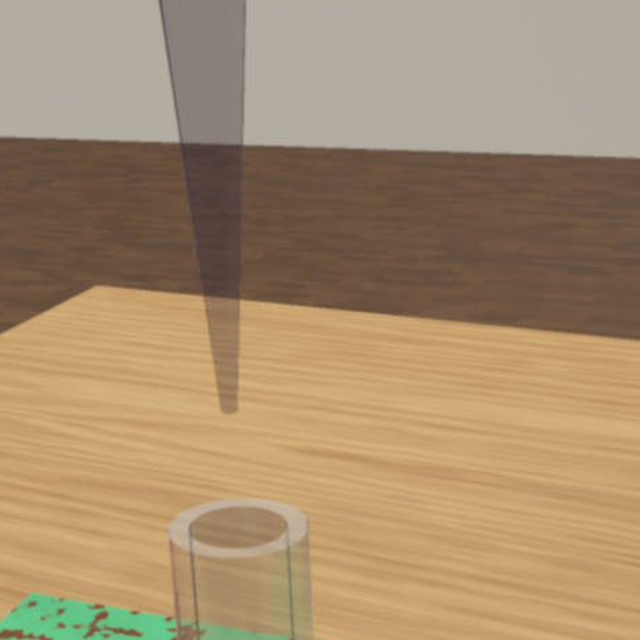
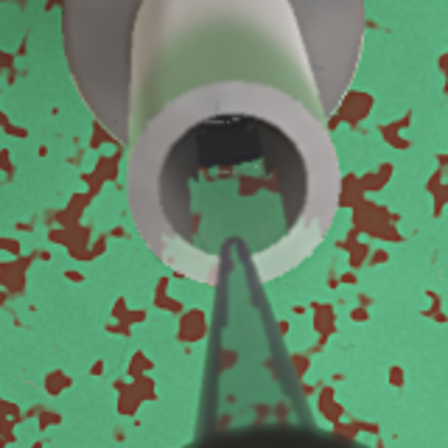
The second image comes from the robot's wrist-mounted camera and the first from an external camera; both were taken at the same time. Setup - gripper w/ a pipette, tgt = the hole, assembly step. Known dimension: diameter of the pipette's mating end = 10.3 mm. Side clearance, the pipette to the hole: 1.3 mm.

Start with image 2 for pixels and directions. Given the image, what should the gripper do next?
It's lined up and straight, so push it straight in.
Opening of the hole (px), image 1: (237, 526)
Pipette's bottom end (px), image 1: (229, 411)
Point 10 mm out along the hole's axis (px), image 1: (233, 456)
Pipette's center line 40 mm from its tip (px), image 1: (208, 98)
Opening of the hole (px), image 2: (233, 186)
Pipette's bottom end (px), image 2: (234, 248)
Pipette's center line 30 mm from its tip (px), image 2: (251, 401)
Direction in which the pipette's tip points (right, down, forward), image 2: [0.00, -0.41, 0.91]
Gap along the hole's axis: 16.5 mm
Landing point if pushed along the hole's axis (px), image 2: (227, 185)
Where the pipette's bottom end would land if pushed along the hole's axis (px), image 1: (237, 528)
